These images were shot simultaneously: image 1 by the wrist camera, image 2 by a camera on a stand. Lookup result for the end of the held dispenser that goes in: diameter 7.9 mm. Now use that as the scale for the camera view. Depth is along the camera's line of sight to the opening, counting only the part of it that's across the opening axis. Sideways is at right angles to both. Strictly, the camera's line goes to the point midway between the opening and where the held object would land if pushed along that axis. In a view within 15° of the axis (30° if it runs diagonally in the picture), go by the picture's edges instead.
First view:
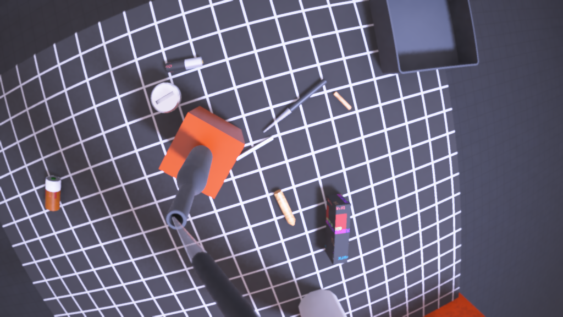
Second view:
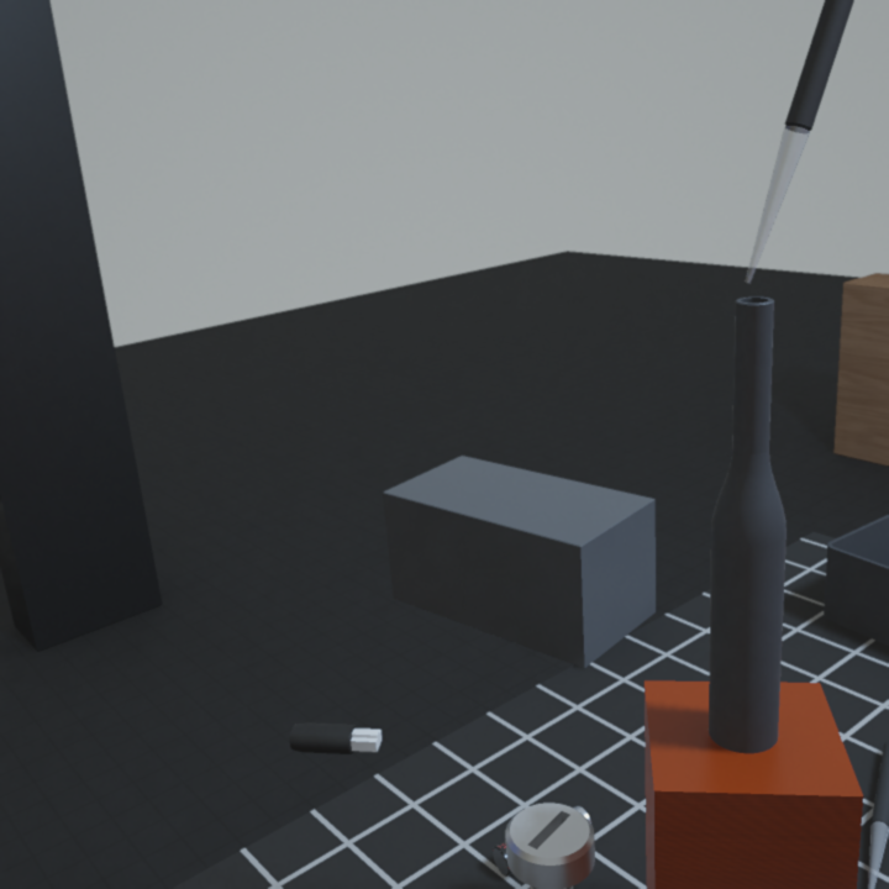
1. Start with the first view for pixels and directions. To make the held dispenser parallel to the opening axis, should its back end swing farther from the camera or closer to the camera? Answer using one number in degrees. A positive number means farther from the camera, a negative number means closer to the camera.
11

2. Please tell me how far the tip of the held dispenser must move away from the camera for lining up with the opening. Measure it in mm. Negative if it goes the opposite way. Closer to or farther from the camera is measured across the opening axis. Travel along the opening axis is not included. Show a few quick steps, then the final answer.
The first view: leading end at (173, 218), opening at (175, 220)
The second view: leading end at (747, 282), opening at (754, 300)
Let g be the gap along the axis, d the offset away from the first view's camera, and s the offset to the right in the first view
s ≈ -1.7 mm
In the first view it looks -0.5 mm out along the axis: 0.44 g + 0.9 d + 0.01 s = -0.5
In the second view it looks 5.6 mm out along the axis: 0.98 g - 0.2 d + 0.05 s = 5.6
Solving: g = 5.2 mm, d = -3.1 mm
So: 3.1

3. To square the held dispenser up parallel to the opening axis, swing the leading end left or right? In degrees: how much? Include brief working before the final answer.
Leading end at (173, 218)
50 mm back along its center line: (201, 261)
If it were straight, that would be at (153, 268)
The difference has a component of 42.7 px right
At about 2.57 px/mm, that's 42.7 / 2.57 = 16.6 mm
Its back end leans asin(16.6 / 50) = 19° that way, so its leading end points left
So: Right, 19°

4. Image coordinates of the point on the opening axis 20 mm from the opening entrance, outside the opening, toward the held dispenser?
(169, 236)

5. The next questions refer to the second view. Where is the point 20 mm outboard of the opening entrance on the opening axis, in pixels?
(756, 236)

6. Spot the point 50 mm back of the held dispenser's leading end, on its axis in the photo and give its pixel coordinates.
(798, 125)

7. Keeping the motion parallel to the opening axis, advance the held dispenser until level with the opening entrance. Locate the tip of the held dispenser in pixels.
(747, 298)

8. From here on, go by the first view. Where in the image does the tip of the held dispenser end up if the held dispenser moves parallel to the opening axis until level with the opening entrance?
(175, 214)
